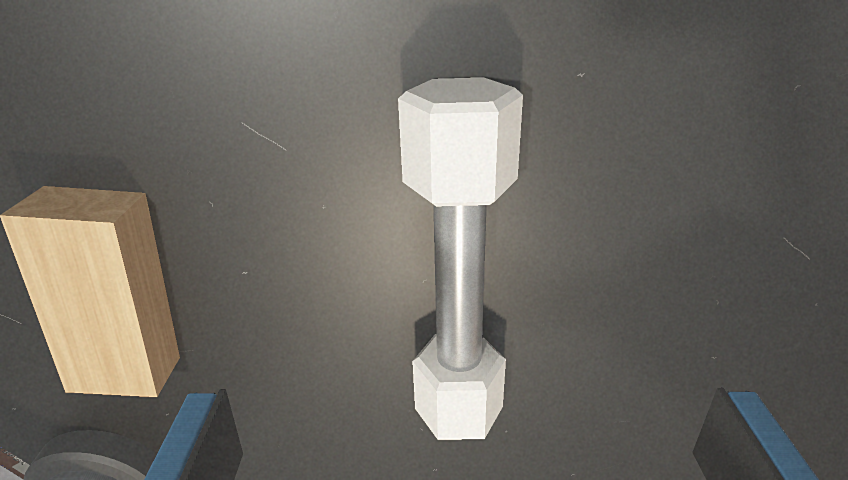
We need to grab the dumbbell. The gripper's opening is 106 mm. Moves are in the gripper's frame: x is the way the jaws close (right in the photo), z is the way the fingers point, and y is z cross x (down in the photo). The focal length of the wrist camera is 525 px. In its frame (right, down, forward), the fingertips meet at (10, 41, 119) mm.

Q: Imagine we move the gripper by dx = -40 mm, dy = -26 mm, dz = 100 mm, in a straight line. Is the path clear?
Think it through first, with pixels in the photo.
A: Path of the gripper's tip: (469, 421) to (341, 152)
Height above the table: 153 mm to 53 mm
Nothing is in the way.
Answer: Yes.
